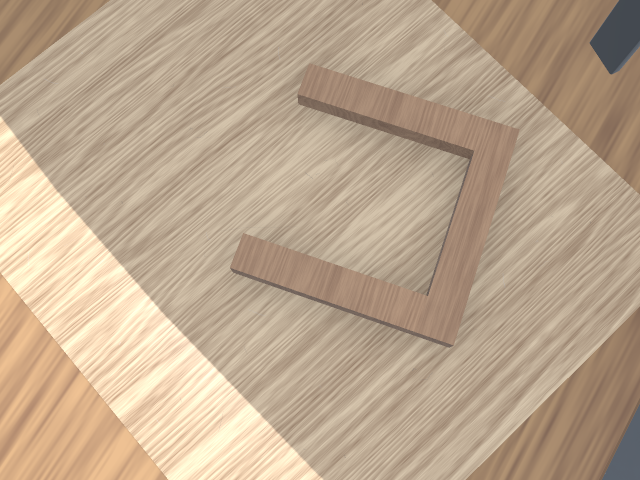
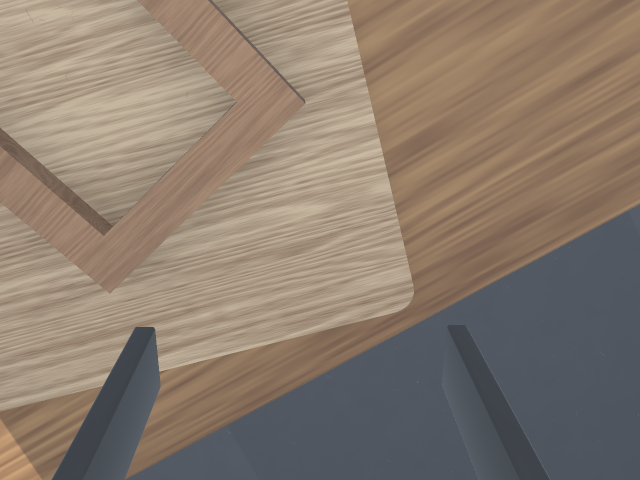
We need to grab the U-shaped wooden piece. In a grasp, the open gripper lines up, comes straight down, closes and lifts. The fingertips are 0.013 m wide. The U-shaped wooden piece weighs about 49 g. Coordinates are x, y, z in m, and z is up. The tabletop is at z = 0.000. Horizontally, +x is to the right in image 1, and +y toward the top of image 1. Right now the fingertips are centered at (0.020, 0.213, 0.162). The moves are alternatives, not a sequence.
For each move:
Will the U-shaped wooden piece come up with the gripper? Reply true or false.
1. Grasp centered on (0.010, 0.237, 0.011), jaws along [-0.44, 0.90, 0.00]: false
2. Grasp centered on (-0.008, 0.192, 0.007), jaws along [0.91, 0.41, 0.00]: false
